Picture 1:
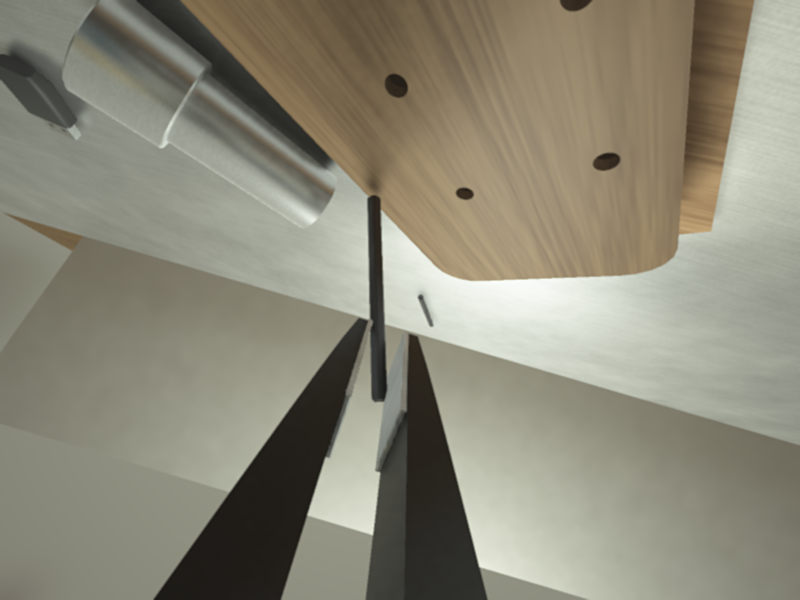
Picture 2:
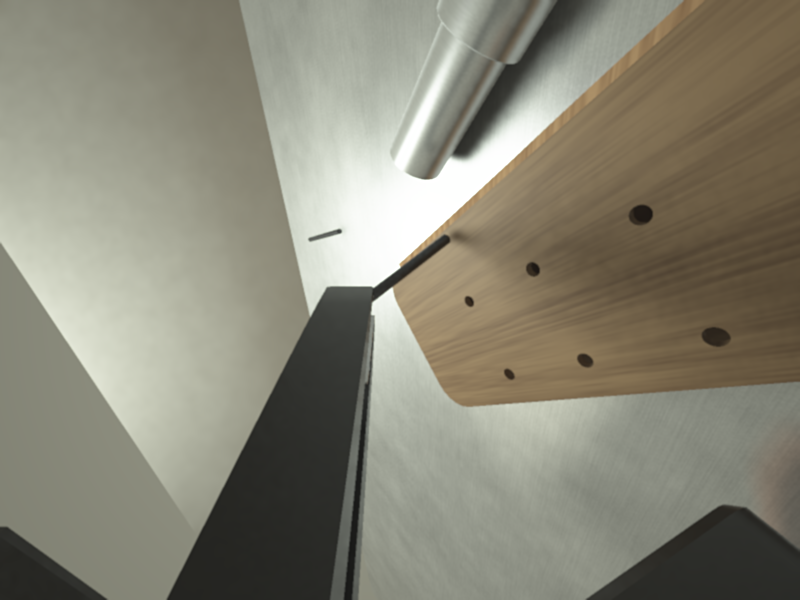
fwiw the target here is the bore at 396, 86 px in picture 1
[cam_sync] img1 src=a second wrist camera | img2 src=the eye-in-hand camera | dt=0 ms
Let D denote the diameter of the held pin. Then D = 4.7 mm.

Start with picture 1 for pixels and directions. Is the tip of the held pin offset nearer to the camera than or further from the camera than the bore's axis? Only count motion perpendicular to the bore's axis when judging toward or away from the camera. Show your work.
Picture 1: tip at (373, 197), bore at (396, 86)
Picture 2: tip at (447, 237), bore at (532, 269)
Let g be the gap along the axis, d the offset away from picture 1's camera, and s the offset to the right in picture 1
s ≈ 4.9 mm
In picture 1 it looks 31.9 mm out along the axis: 0.63 g + 0.77 d - 0.03 s = 31.9
In picture 2 it looks -30.0 mm across the axis (down is positive): -0.83 d + 0.56 s = -30.0
Solving: g = 2.7 mm, d = 39.5 mm
So: further
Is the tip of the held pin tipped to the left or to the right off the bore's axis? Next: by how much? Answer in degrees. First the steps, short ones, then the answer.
Tip at (373, 197)
50 mm back along its center line: (378, 344)
If it were straight, that would be at (322, 335)
The difference has a component of 54.7 px to the right
At about 3.41 px/mm, that's 54.7 / 3.41 = 16.0 mm
Its rear end leans asin(16.0 / 50) = 19° that way, so its tip points to the left
So: left, 19°
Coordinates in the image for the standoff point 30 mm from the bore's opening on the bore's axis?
(355, 189)
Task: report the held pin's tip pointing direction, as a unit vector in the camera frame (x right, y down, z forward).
[-0.05, -0.96, 0.28]
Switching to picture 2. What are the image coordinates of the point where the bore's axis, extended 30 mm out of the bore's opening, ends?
(481, 298)
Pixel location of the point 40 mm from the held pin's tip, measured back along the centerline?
(378, 290)
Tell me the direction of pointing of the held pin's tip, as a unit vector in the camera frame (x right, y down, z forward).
[0.74, -0.59, 0.33]
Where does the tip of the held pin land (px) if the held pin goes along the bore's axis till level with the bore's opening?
(451, 236)
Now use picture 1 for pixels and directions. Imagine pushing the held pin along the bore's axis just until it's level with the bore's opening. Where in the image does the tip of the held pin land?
(375, 192)
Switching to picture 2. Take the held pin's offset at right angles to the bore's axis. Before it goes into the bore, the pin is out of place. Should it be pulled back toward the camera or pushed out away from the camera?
Pulled back
